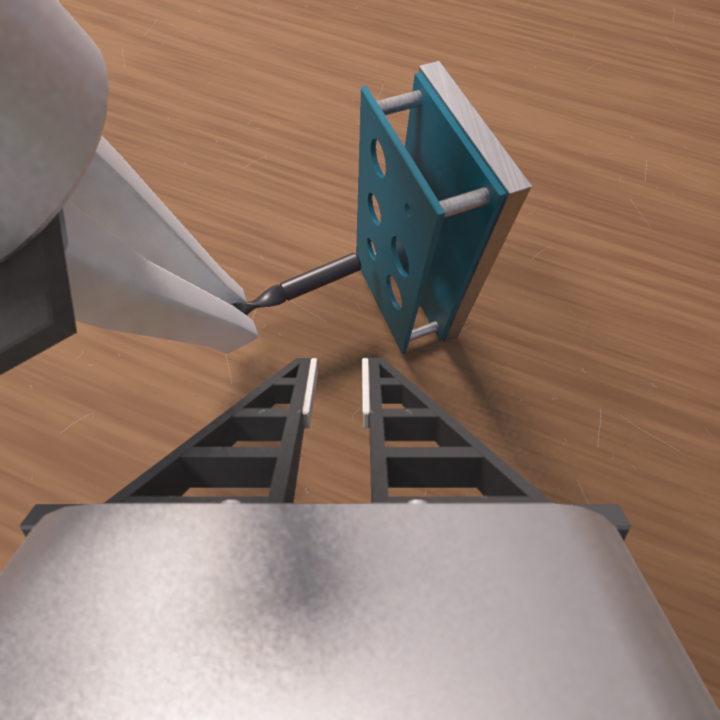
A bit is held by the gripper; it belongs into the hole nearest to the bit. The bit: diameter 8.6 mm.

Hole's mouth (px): (371,248)
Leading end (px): (358,260)
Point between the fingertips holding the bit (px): (233,320)
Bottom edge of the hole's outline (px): (374,258)
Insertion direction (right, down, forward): [0.92, -0.34, 0.18]
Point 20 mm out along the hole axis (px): (329,262)
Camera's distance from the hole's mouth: 21.1 cm
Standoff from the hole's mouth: 8 mm
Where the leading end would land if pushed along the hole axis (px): (375,255)
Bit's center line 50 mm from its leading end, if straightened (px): (249,296)
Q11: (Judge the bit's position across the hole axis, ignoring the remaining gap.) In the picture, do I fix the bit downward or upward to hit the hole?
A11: Fix it upward in the picture.
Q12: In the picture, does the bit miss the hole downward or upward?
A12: It misses downward in the picture.
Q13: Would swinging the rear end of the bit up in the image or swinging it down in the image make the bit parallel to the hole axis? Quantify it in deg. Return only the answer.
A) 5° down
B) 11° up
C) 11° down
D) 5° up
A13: D
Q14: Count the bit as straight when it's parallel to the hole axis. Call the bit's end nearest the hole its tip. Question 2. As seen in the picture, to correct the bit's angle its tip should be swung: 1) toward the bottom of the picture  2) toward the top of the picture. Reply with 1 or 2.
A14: 1
